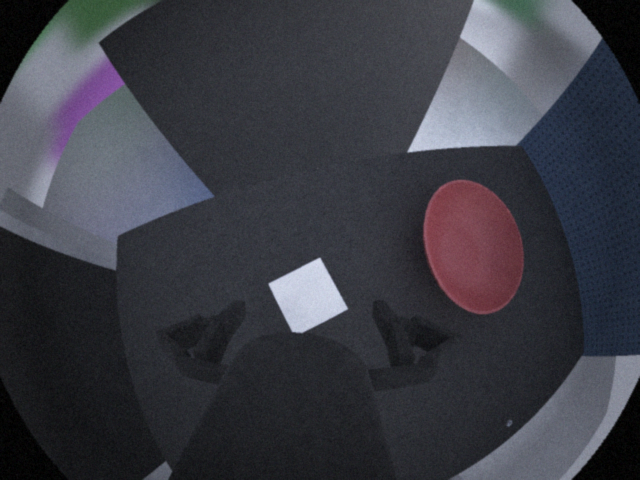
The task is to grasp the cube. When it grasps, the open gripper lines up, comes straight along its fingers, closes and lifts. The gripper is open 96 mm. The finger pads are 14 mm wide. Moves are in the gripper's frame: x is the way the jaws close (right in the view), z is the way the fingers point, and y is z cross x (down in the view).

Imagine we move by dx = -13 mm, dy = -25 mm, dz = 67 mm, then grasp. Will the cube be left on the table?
Yes

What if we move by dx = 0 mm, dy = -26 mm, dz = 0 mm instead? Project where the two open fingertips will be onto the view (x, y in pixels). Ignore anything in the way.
(241, 276) and (374, 275)

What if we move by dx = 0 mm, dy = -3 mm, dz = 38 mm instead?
(258, 287) and (363, 287)
